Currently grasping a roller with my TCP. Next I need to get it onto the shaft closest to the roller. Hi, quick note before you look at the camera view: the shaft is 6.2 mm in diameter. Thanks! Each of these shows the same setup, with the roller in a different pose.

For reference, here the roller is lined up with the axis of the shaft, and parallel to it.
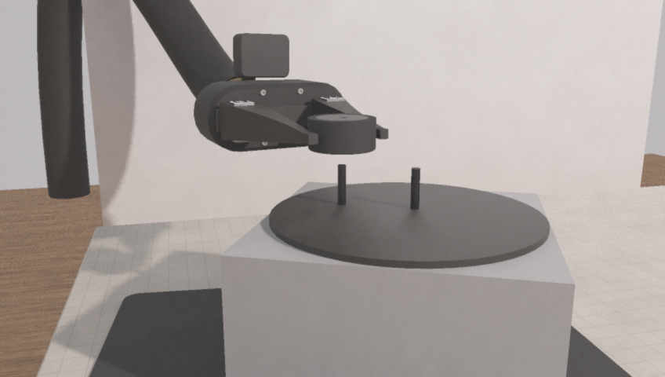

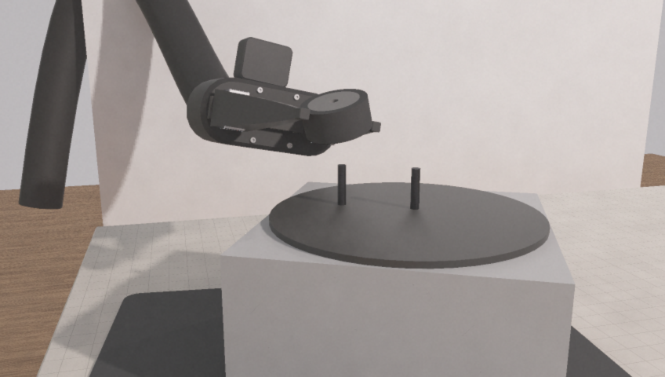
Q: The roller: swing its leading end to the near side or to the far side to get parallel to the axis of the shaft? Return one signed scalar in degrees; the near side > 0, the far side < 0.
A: 14
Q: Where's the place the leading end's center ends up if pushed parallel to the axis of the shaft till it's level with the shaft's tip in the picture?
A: (339, 164)

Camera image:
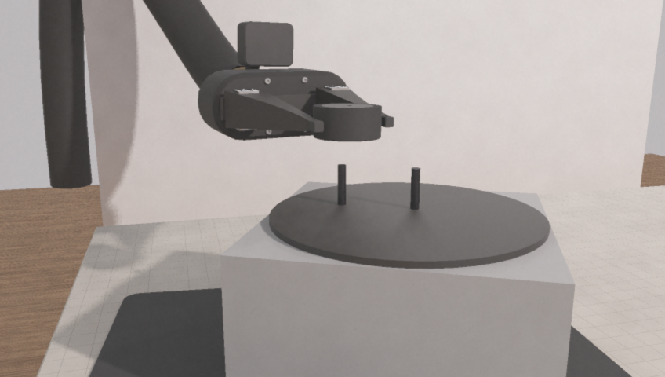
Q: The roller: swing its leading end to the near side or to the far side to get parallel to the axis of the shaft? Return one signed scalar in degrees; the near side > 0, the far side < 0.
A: -2
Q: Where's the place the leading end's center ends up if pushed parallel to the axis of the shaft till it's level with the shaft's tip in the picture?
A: (347, 164)

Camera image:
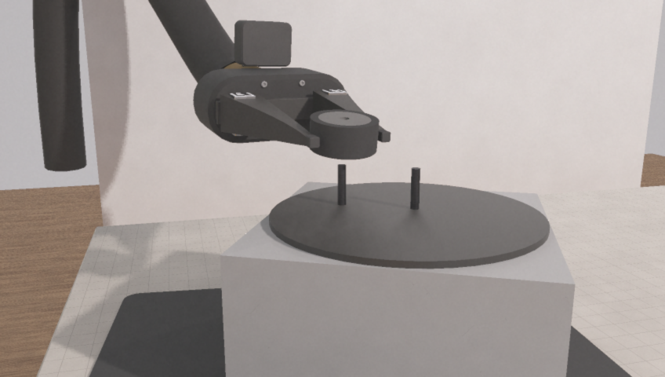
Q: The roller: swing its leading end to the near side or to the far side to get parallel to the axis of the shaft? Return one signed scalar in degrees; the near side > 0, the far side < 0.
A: 8
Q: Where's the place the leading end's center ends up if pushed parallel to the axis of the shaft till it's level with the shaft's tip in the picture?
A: (342, 165)

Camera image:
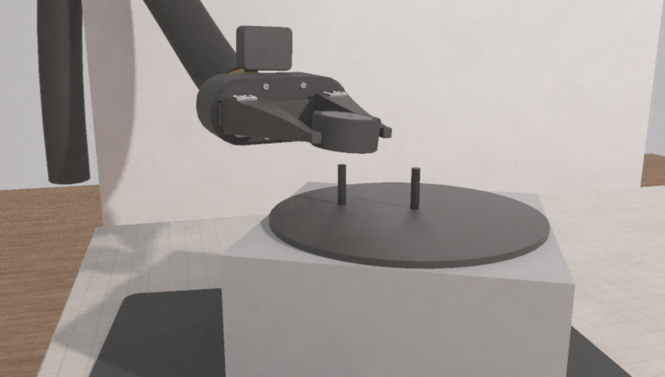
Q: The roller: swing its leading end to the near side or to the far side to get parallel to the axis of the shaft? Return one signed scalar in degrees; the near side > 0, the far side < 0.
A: 0
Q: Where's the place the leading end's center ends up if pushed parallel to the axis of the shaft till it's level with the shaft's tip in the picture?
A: (343, 164)
